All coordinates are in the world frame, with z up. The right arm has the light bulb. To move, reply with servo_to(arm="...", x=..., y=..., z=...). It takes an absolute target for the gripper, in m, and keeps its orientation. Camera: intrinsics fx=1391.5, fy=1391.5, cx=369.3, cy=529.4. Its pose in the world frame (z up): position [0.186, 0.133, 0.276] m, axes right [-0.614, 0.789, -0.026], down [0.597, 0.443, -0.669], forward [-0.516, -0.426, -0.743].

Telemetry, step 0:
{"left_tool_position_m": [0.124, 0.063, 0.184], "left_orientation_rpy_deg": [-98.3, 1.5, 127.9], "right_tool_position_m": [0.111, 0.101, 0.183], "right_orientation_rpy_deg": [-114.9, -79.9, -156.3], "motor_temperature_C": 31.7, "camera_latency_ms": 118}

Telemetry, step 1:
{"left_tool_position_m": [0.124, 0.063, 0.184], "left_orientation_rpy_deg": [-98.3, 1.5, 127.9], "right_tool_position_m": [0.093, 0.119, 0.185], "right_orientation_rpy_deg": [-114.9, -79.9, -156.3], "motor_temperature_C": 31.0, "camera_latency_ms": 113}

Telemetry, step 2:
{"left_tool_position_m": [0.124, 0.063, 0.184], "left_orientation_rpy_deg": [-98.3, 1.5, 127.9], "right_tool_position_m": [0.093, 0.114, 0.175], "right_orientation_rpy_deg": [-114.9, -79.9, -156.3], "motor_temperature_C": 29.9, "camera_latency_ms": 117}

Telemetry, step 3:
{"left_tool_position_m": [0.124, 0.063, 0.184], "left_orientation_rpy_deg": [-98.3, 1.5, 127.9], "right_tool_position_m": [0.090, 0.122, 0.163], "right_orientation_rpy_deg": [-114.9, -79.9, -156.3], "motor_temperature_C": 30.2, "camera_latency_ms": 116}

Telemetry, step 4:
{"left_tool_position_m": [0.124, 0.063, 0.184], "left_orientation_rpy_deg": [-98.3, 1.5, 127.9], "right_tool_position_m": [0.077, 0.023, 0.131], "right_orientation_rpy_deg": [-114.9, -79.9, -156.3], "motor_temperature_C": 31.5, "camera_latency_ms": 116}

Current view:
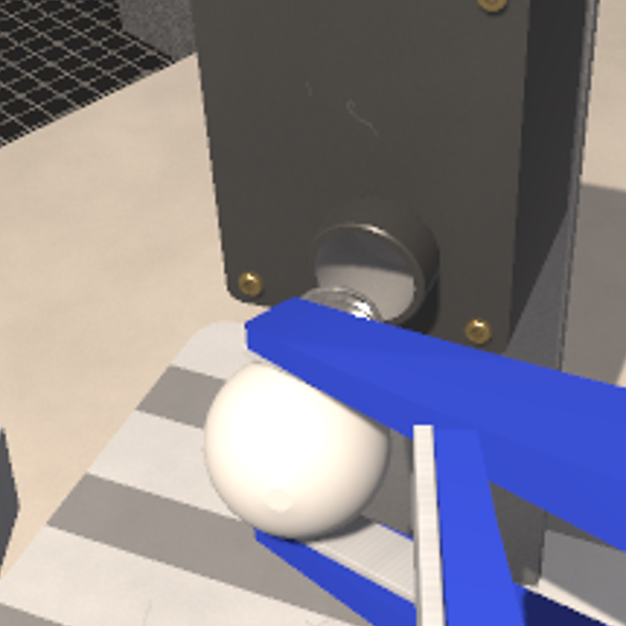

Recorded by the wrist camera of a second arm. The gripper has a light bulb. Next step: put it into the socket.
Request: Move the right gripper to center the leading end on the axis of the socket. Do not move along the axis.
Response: servo_to(arm="right", x=0.077, y=0.023, z=0.132)

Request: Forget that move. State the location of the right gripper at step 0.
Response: [0.111, 0.101, 0.183]

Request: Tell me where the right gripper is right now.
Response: [0.077, 0.023, 0.131]

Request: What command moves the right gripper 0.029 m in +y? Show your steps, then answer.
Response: Now at [0.077, 0.023, 0.131]
Move by [0.000, 0.029, 0.000]
x: 0.077 + 0.000 = 0.077
y: 0.023 + 0.029 = 0.052
z: 0.131 + 0.000 = 0.131
So: servo_to(arm="right", x=0.077, y=0.052, z=0.131)
